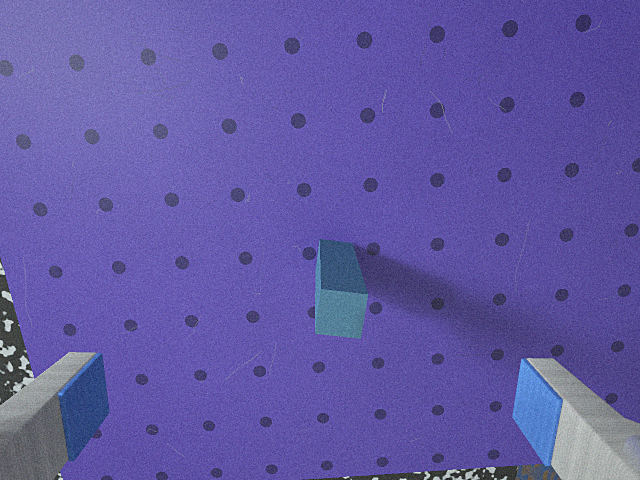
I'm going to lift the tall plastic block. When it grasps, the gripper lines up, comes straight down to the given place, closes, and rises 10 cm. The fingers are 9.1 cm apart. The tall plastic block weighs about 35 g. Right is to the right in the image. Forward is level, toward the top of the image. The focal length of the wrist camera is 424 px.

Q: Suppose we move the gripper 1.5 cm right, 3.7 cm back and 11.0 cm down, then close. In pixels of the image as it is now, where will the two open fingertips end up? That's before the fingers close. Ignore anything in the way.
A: (252, 319) and (435, 322)

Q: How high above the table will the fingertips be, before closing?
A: 6.7 cm

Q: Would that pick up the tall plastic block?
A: Yes.

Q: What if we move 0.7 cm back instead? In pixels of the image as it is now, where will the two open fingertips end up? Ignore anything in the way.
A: (110, 408) and (512, 413)

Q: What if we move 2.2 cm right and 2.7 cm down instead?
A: (228, 327) and (549, 332)

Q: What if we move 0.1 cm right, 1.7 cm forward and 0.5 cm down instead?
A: (111, 302) and (521, 308)

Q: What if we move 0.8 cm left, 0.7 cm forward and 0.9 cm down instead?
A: (86, 334) and (467, 339)

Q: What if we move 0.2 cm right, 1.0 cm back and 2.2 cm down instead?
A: (158, 368) and (483, 372)

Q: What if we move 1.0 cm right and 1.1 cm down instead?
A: (169, 357) and (537, 361)
